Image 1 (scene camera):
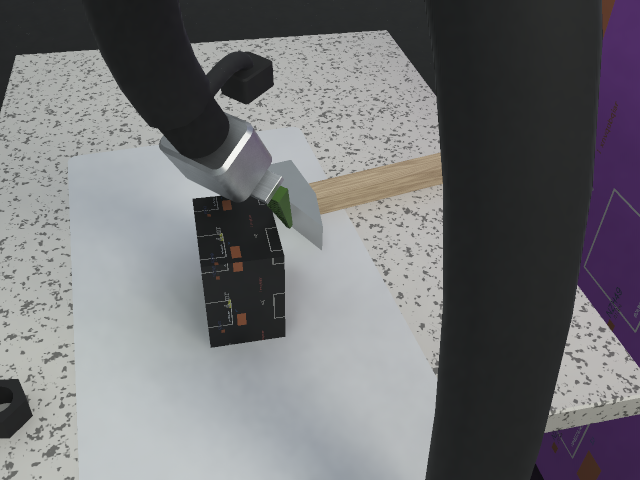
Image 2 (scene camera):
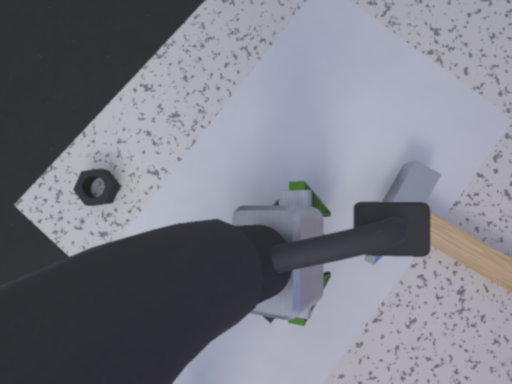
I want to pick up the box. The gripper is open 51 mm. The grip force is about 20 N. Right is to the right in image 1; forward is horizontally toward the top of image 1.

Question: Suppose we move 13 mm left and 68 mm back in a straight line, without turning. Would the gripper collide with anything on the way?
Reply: Yes
